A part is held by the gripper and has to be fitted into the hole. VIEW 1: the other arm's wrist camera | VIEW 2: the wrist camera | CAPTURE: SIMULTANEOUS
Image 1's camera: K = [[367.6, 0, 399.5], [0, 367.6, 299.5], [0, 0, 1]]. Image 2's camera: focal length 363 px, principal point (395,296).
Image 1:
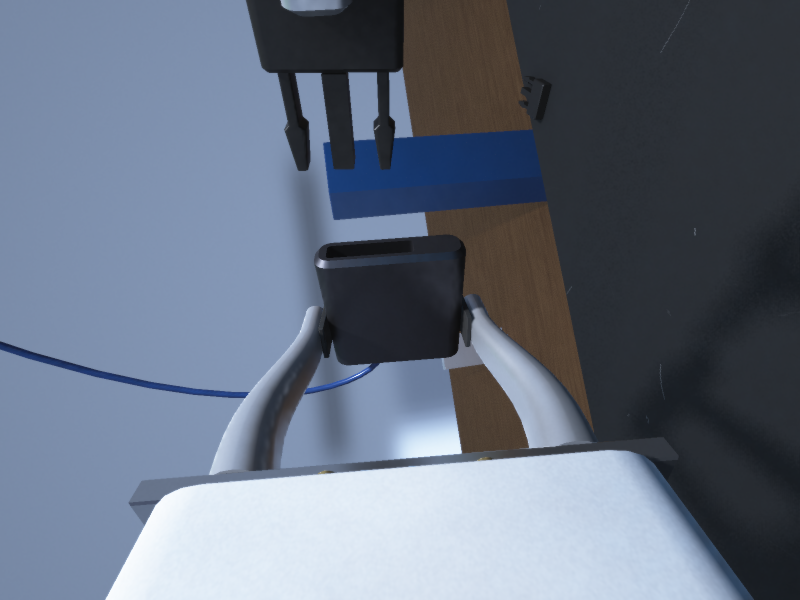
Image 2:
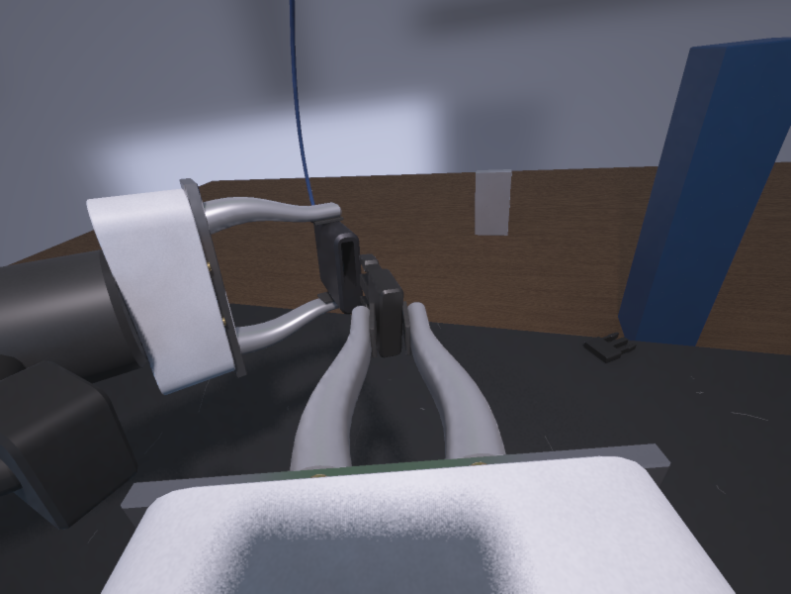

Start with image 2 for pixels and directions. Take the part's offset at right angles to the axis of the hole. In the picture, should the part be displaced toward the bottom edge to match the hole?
Yes
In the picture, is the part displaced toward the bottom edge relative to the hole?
No
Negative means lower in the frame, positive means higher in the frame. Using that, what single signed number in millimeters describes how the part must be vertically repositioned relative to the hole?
-5 mm
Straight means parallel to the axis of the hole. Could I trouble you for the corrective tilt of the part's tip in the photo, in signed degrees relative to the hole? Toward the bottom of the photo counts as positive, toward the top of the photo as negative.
+3°
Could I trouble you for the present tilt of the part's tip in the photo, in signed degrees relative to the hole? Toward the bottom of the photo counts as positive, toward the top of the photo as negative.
-3°
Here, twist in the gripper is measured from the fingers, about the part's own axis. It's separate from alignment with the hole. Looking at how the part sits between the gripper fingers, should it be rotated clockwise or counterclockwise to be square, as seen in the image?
Counterclockwise
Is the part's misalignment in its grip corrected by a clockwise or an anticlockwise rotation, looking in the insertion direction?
Anticlockwise
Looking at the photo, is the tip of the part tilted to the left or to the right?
To the right.
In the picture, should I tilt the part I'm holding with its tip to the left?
Yes
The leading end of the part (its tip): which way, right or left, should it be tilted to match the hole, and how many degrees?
Left, 7°
